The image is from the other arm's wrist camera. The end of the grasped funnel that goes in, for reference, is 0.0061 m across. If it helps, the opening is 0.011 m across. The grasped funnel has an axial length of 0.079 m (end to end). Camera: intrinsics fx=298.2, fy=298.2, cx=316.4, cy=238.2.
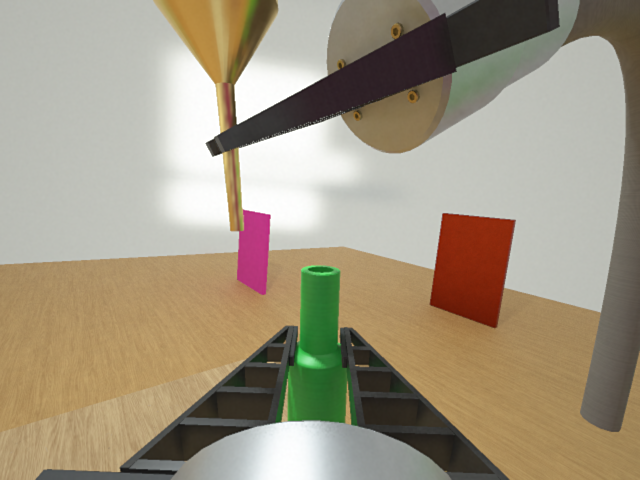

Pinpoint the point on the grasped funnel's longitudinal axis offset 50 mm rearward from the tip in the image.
(224, 75)
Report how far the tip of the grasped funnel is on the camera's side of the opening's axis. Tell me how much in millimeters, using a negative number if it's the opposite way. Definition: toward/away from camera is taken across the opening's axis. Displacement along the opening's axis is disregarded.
14.8
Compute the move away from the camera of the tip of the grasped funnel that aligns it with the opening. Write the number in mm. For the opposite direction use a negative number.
14.8
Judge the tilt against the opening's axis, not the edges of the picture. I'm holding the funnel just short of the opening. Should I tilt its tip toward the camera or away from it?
Toward the camera.
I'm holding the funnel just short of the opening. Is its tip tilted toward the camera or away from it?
Away from the camera.
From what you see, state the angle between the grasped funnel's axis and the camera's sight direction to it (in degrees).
79 degrees
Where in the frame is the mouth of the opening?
(320, 269)
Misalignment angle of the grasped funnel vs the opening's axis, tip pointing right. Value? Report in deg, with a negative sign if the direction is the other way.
3
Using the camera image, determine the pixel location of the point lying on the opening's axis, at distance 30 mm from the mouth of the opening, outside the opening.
(322, 198)
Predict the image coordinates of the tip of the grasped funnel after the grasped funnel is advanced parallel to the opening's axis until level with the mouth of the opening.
(237, 279)
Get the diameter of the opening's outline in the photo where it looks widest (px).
26 px
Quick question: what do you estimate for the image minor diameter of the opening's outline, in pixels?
6 px
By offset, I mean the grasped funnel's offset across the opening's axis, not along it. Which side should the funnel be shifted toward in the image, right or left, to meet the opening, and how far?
Right, 32.2 mm
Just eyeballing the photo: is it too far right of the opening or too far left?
It's too far left.
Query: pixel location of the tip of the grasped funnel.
(237, 230)
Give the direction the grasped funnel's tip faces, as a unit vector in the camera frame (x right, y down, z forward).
[0.02, 0.97, 0.23]
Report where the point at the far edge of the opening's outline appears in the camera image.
(319, 266)
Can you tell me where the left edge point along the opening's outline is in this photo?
(307, 269)
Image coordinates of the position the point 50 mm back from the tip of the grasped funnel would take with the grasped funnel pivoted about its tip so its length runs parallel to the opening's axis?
(235, 80)
